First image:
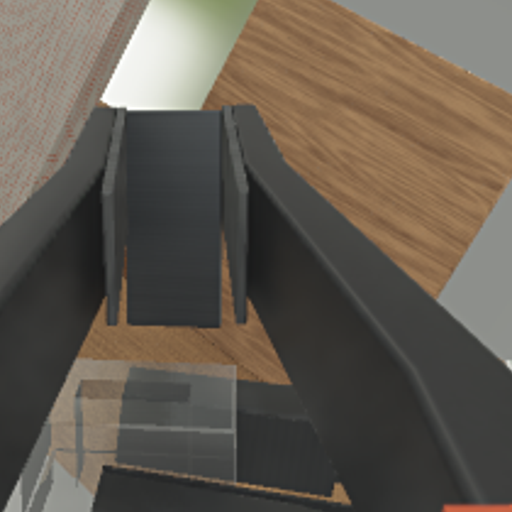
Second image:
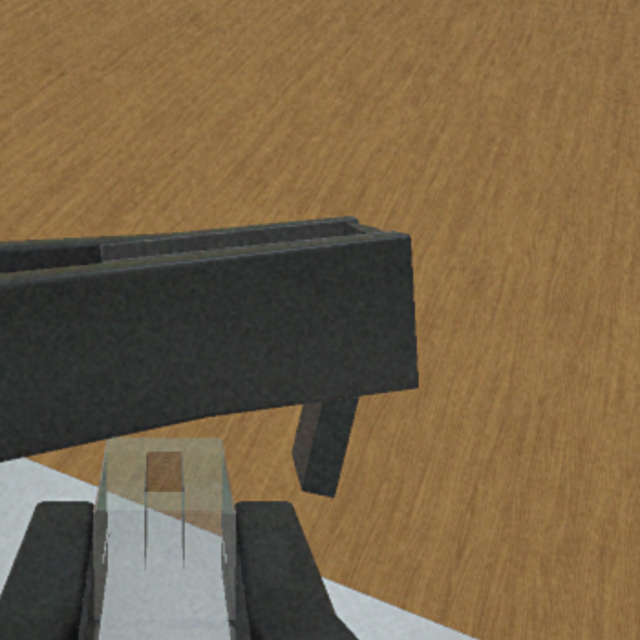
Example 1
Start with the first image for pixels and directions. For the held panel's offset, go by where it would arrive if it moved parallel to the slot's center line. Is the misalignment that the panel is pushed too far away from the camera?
Yes
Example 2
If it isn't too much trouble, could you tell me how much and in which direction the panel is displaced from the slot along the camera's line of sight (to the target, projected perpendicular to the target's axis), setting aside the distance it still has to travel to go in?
20.6 mm away from the camera
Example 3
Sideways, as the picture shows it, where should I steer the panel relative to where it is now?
Further left
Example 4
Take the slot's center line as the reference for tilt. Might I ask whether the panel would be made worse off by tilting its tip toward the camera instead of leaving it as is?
Yes
